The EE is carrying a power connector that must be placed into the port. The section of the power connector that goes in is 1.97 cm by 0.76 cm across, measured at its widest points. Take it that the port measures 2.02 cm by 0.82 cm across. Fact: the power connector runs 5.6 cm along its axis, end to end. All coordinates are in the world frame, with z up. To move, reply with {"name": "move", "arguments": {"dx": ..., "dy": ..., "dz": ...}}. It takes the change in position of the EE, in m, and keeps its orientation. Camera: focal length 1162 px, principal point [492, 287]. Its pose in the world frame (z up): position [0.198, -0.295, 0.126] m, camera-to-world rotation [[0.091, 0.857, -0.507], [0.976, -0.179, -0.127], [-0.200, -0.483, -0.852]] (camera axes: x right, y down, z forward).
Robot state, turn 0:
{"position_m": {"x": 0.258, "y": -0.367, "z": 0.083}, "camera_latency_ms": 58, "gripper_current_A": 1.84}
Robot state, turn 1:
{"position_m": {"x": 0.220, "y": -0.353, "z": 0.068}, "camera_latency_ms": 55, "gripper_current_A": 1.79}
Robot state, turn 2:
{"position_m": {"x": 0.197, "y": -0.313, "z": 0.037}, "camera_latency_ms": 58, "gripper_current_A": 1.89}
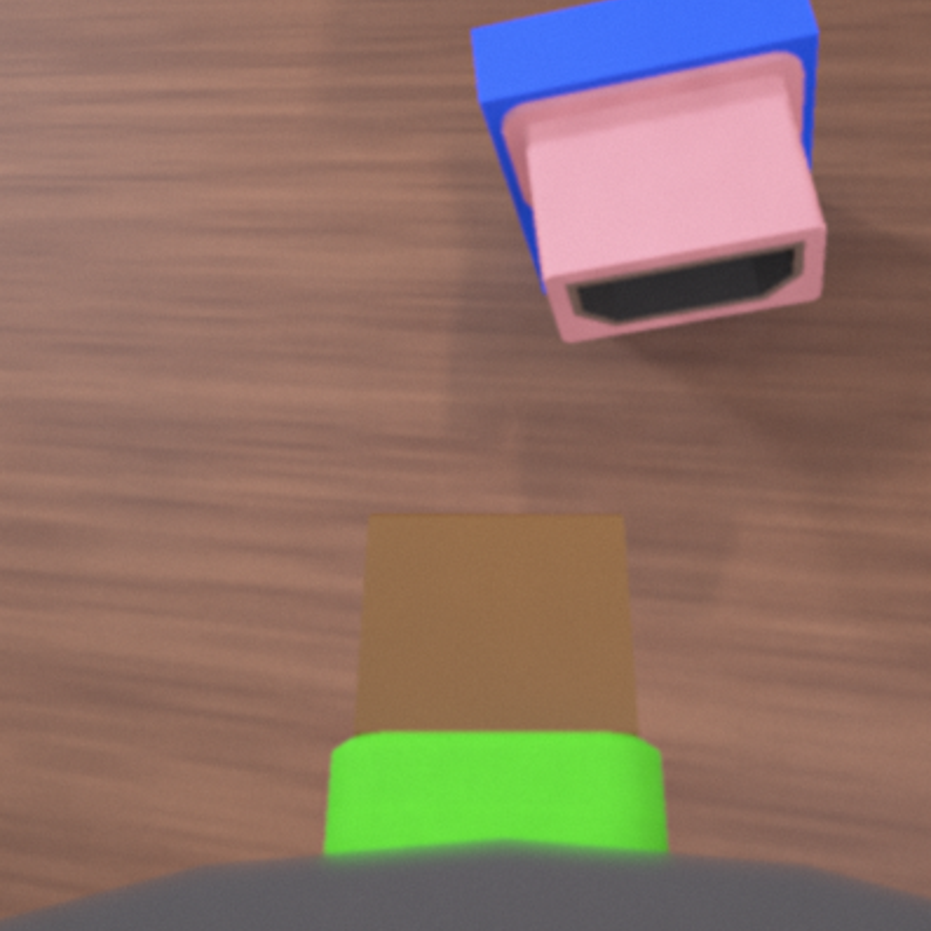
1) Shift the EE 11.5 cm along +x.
{"name": "move", "arguments": {"dx": 0.115, "dy": 0.000, "dz": 0.000}}

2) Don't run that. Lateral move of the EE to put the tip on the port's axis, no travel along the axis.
{"name": "move", "arguments": {"dx": 0.000, "dy": 0.019, "dz": -0.009}}

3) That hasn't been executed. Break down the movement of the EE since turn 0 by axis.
{"x": -0.061, "y": 0.054, "z": -0.046}
